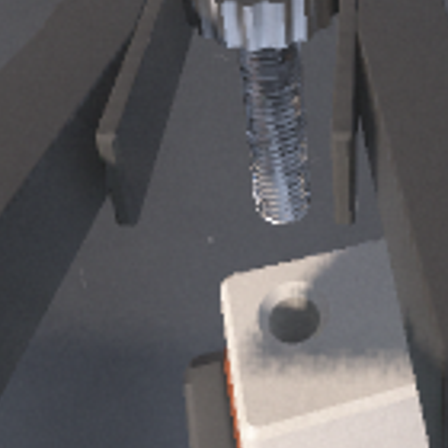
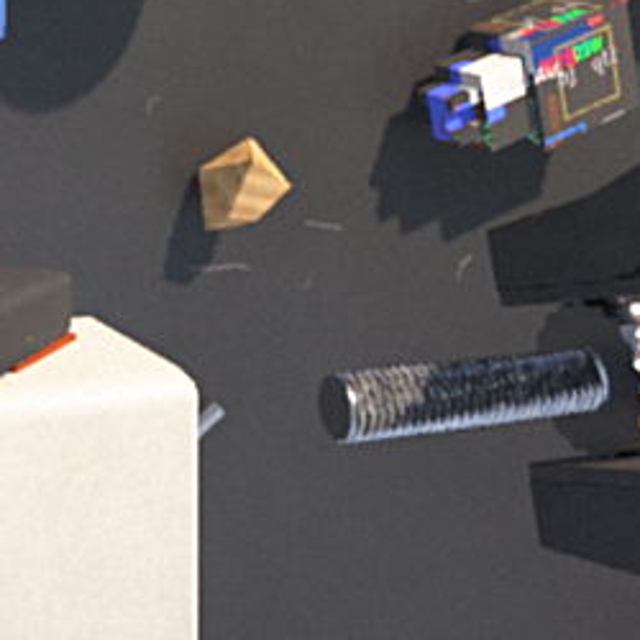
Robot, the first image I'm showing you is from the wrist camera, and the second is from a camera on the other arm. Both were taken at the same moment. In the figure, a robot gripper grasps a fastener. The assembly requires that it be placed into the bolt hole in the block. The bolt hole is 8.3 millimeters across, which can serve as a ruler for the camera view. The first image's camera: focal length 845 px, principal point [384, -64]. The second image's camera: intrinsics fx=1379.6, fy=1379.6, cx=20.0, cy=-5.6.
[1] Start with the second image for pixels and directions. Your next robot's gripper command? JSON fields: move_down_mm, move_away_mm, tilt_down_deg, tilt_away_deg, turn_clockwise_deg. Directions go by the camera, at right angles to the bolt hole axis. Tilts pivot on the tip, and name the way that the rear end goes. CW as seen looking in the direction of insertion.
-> {"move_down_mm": 0.0, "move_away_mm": 0.0, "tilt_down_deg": 0, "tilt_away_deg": 0, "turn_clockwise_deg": 0}
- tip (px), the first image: [283, 202]
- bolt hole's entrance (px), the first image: [293, 313]
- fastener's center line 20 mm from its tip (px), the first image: [273, 99]
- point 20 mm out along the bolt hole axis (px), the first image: [286, 230]
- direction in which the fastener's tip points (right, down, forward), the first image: [0.00, 0.85, 0.53]
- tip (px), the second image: [334, 408]
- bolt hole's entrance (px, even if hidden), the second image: [128, 433]
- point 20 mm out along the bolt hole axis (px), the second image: [289, 414]
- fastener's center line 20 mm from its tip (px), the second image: [478, 392]
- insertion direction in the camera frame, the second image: [-0.94, 0.00, -0.34]
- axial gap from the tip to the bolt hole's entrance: 26 mm
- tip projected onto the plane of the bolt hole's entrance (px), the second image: [128, 432]
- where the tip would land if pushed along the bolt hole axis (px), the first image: [293, 313]
